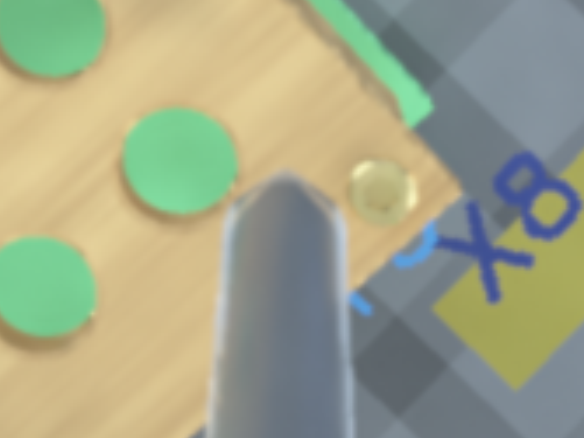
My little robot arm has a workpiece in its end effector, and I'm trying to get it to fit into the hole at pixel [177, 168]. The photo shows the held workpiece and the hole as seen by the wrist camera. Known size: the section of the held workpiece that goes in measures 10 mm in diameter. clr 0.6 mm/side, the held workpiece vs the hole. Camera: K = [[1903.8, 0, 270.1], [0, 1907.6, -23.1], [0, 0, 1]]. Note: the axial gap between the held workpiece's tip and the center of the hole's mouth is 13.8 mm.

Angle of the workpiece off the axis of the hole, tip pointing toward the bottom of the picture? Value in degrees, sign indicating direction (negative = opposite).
-17
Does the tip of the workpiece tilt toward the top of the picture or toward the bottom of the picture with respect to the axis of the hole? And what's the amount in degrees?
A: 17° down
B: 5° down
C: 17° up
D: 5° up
C
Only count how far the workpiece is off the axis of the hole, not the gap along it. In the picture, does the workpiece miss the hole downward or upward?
It misses upward in the picture.
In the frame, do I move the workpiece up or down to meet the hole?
down
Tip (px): x=285, y=181
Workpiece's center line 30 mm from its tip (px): x=280, y=385
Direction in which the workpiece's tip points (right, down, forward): [0.02, -0.39, 0.92]
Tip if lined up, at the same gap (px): x=166, y=200
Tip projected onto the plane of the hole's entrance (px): x=287, y=150
